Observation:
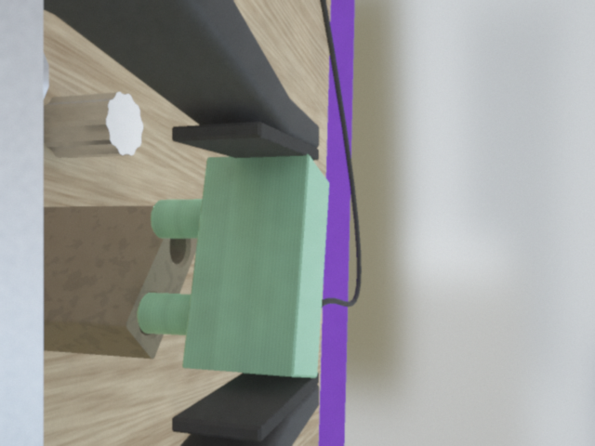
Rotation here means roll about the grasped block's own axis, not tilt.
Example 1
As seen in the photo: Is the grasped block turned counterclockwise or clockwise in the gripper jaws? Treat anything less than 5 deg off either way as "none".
clockwise
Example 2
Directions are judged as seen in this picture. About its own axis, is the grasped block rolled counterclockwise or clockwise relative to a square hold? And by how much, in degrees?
15 deg clockwise
